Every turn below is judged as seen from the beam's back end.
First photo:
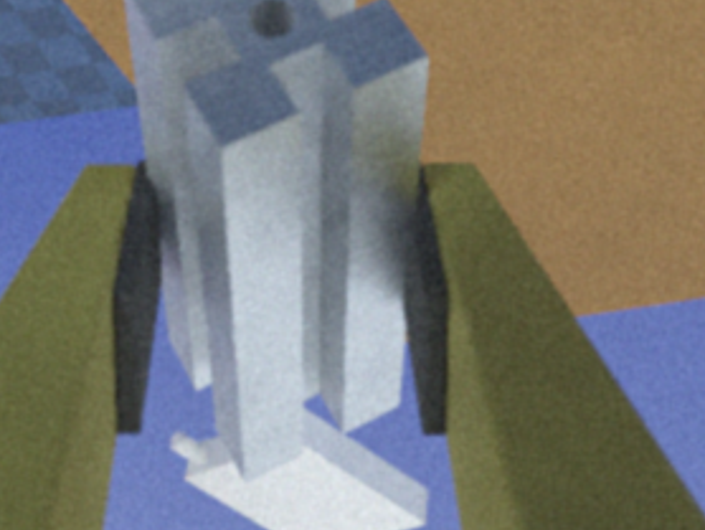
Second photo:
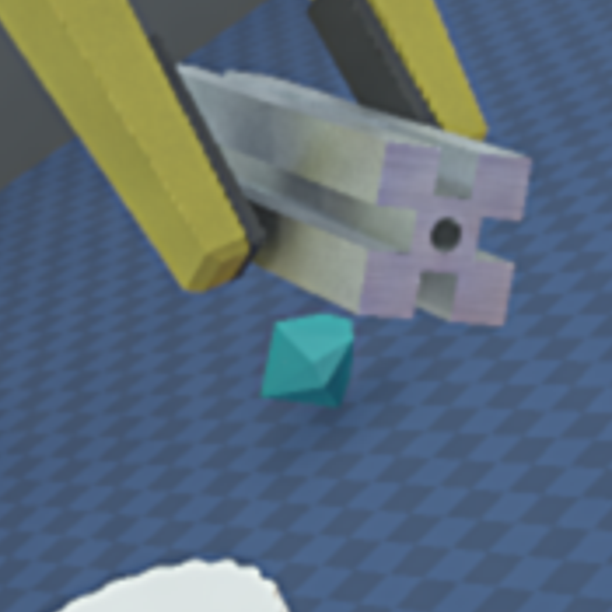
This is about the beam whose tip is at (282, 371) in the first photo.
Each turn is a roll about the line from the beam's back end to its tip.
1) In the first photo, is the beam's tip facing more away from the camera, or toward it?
away

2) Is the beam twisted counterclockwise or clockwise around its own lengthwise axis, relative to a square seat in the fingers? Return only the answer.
counterclockwise

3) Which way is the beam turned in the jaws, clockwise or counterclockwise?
counterclockwise
